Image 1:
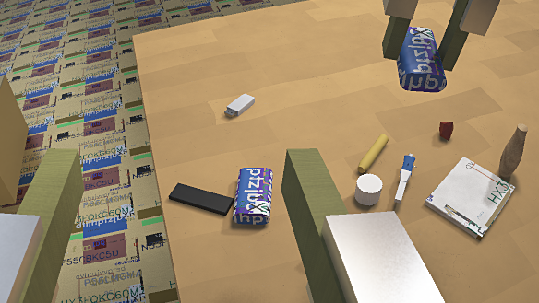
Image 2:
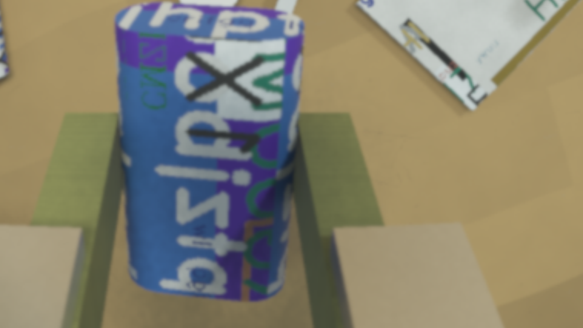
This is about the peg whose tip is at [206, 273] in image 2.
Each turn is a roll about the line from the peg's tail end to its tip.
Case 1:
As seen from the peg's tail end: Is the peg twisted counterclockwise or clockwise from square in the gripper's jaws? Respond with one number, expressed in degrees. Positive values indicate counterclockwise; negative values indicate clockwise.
-9

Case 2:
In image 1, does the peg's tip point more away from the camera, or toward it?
toward

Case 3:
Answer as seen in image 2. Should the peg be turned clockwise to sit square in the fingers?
no

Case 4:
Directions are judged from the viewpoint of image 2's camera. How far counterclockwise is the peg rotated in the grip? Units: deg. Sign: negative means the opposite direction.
-9
